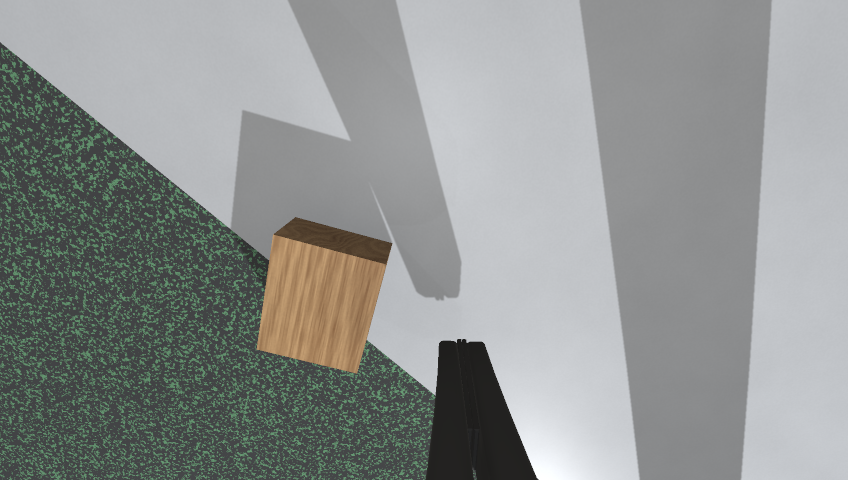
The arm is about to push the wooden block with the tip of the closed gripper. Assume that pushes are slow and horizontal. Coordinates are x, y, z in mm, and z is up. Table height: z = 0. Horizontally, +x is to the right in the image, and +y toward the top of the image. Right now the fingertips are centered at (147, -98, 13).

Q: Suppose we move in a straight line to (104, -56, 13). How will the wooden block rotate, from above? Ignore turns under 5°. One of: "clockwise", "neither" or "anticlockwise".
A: anticlockwise
